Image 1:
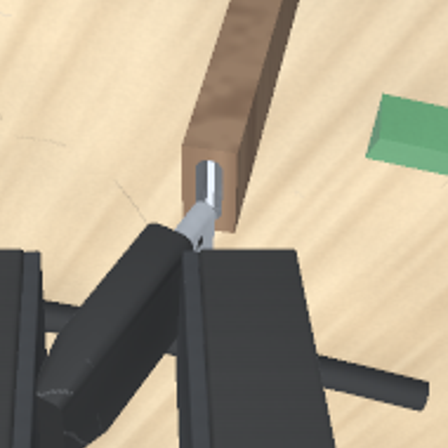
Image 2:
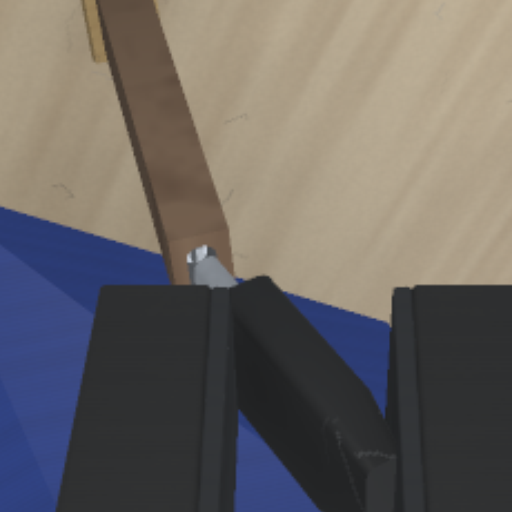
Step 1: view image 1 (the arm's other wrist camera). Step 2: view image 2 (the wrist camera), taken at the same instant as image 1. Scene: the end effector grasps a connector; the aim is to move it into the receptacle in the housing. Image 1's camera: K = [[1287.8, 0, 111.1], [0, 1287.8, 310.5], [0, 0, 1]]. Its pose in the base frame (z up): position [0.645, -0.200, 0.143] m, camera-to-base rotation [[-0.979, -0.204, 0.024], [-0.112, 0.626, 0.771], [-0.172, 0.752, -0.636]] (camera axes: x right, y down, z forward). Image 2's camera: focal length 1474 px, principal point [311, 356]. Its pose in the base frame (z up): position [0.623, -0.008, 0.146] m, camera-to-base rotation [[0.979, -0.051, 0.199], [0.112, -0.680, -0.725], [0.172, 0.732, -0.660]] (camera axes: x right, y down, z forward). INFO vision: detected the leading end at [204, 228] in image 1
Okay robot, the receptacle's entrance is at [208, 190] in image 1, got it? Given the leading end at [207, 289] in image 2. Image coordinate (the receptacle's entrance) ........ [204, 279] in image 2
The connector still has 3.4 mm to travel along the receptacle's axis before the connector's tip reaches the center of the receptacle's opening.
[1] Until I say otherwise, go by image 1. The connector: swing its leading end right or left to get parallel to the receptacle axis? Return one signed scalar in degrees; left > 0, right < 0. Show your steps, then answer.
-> Leading end at [204, 228]
20 mm back along its center line: [101, 360]
If it were straight, that would be at [160, 377]
The difference has a component of 61.7 px left
At about 10.55 px/mm, that's 61.7 / 10.55 = 5.8 mm
Its back end leans asin(5.8 / 20) = 17° that way, so its leading end points right
Final answer: 17

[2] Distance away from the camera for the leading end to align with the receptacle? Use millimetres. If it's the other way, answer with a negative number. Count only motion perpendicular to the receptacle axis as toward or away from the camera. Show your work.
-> Image 1: leading end at [204, 228], receptacle at [208, 190]
Image 2: leading end at [207, 289], receptacle at [204, 279]
Let g be the gap along the axis, d the offset away from image 1's camera, and s the offset to the right in image 1
s ≈ 0.7 mm
In image 1 it looks 3.9 mm out along the axis: 0.71 g + 0.7 d = 3.9
In image 2 it looks 0.9 mm out along the axis: 0.71 g - 0.67 d - 0.21 s = 0.9
Solving: g = 3.4 mm, d = 2.1 mm
Final answer: -2.1

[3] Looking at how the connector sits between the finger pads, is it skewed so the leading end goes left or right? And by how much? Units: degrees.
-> Right, 32°

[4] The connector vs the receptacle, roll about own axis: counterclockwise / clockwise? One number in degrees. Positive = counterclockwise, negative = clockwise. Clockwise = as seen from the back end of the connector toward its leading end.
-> -3

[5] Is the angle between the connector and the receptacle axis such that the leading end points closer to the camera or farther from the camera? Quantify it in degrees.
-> Closer, 4°
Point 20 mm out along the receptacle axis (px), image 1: [165, 335]
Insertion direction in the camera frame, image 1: [0.25, -0.74, 0.62]
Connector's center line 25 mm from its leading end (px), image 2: [355, 465]
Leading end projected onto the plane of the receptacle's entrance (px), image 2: [199, 263]
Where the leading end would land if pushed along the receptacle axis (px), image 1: [211, 206]

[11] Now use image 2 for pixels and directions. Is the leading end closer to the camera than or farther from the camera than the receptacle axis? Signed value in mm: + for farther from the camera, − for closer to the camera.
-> -2.2

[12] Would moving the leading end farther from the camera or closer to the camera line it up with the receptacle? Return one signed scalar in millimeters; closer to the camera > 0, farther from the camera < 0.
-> -2.2
